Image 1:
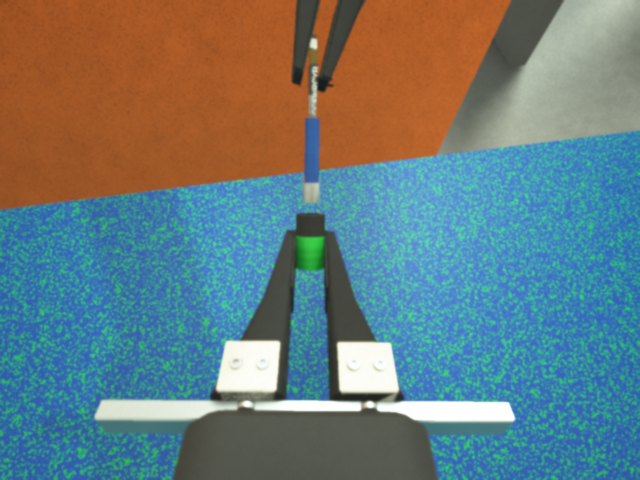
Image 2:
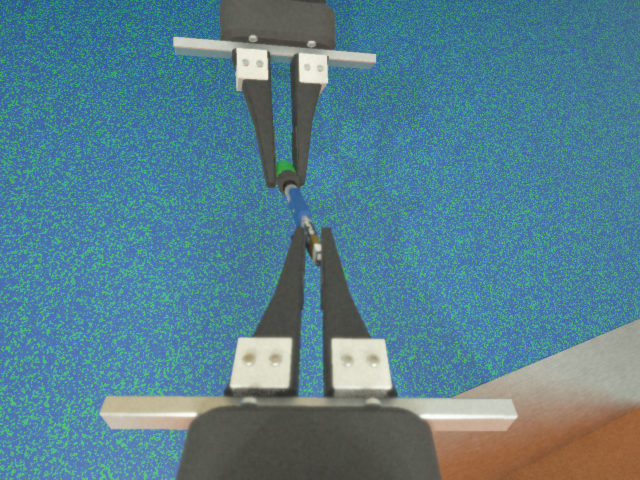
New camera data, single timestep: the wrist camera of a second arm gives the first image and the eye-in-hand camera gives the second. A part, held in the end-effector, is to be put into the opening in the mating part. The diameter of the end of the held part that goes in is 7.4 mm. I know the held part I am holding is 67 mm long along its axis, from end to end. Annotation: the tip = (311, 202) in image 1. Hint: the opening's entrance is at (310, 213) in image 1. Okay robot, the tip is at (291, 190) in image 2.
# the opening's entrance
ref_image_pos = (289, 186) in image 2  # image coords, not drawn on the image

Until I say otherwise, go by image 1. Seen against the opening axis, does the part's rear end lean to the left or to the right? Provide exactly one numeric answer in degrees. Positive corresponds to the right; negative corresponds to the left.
0
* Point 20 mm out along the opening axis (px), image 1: (311, 167)
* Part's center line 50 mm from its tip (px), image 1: (312, 82)
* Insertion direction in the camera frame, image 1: [-0.02, 0.99, 0.14]
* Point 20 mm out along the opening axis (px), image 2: (296, 202)
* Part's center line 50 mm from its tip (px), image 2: (310, 237)
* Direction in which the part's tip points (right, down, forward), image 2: [-0.24, -0.54, 0.81]
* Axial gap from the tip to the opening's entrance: 4.8 mm
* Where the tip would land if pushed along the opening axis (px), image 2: (289, 186)
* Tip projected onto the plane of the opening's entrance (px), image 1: (311, 213)
